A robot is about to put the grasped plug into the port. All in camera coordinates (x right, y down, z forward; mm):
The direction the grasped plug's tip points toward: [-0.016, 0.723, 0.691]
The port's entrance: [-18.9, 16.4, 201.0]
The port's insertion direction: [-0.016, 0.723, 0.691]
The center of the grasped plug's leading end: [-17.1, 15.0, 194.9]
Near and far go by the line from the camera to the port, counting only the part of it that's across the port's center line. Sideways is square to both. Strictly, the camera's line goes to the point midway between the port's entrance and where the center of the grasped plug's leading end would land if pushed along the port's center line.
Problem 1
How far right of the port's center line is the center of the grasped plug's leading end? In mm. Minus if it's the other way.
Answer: 1
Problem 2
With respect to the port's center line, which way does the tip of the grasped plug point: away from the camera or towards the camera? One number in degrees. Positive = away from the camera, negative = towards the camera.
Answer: 0.0
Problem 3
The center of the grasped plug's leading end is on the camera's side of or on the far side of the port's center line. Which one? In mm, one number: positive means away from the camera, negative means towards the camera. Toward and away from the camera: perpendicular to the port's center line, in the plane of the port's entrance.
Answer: -4
